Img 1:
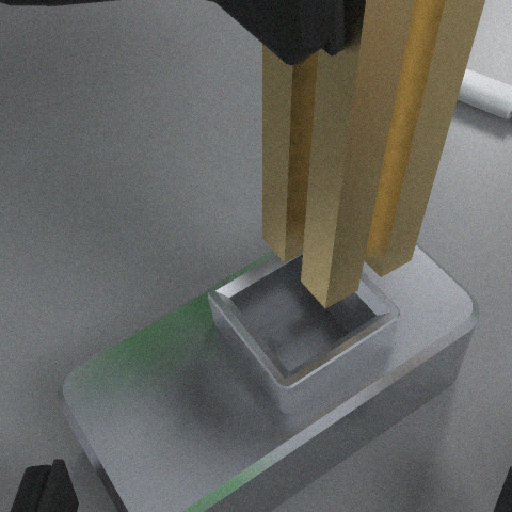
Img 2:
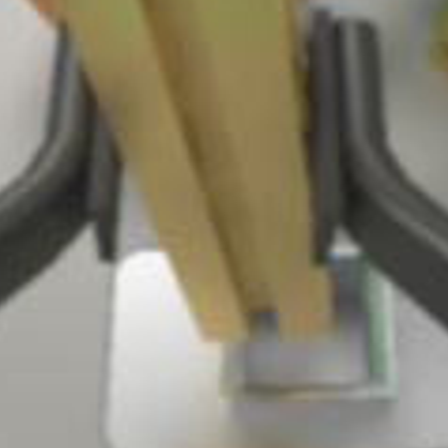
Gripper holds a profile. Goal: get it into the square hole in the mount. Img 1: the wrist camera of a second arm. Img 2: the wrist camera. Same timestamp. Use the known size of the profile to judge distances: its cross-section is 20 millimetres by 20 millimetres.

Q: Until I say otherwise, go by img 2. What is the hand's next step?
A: Tilt the profile's tail end 5.1 degrees to the right, pivoting on its tip. Shift the profile 7 mm to the right and 2 mm toward the viewer. Then push it straight in.
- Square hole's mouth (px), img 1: (301, 301)
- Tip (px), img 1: (336, 248)
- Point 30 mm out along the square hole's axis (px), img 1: (296, 201)
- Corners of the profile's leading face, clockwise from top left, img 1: (262, 237), (345, 196), (411, 260), (325, 308)
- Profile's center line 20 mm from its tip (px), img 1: (347, 168)
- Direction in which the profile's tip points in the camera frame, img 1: [-0.01, 0.57, 0.82]
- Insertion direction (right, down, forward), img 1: [0.07, 0.53, 0.84]
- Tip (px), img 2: (266, 282)
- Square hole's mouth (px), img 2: (309, 322)
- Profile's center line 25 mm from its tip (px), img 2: (249, 216)
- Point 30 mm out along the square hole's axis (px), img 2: (313, 252)
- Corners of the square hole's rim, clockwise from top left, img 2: (244, 266), (370, 262), (376, 378), (244, 382)
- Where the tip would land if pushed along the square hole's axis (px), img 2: (267, 312)
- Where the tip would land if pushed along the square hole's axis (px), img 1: (334, 290)
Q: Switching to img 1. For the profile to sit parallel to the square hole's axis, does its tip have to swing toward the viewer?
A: No
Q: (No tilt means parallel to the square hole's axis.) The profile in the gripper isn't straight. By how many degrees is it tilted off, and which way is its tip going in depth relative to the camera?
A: 2.8°, tip toward the camera
